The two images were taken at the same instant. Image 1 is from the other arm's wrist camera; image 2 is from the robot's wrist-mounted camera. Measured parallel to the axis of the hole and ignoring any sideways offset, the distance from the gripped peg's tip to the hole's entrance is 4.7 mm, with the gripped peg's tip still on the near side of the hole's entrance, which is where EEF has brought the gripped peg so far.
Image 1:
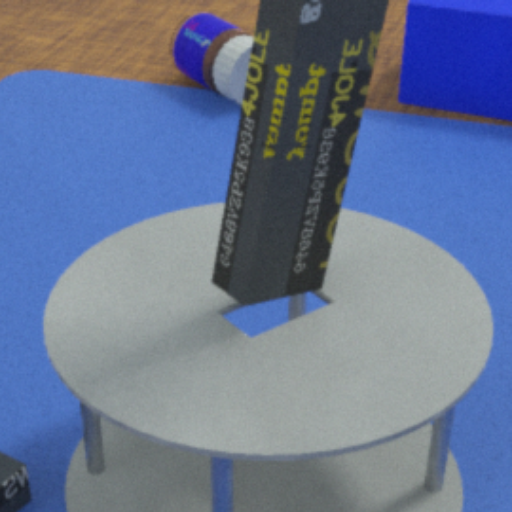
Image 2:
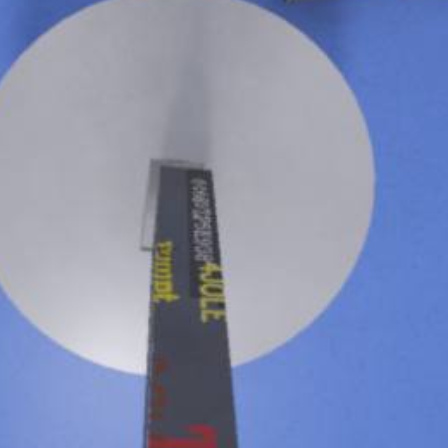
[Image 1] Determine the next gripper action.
Tilt the gripped peg's tail end 9.3° left and 6.8° to the near side, pivoting on its tip. Move the gripped peg 2 mm right and 1 mm to the near side. Then slide it straight in.
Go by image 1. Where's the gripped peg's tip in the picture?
(266, 287)
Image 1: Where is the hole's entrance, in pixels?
(275, 306)
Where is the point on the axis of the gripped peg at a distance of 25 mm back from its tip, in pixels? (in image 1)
(286, 189)
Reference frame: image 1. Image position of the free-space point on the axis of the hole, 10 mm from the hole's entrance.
(276, 270)
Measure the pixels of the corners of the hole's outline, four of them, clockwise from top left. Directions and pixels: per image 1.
(218, 311), (299, 278), (332, 301), (251, 336)
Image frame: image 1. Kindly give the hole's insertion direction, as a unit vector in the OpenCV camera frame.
[0.02, 0.76, 0.65]
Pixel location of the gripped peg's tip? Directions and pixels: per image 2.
(181, 210)
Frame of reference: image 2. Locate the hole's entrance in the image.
(171, 207)
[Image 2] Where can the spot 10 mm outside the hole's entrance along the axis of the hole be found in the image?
(172, 220)
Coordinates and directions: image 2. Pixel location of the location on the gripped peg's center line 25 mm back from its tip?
(181, 264)
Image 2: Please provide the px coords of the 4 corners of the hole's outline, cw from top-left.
(151, 159), (202, 164), (189, 254), (141, 249)
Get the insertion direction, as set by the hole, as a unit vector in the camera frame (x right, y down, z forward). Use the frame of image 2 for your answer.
[-0.03, -0.40, 0.91]
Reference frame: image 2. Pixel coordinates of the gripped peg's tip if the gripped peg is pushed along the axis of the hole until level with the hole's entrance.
(180, 204)
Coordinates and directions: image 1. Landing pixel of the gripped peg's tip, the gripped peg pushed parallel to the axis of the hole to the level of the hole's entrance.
(266, 303)
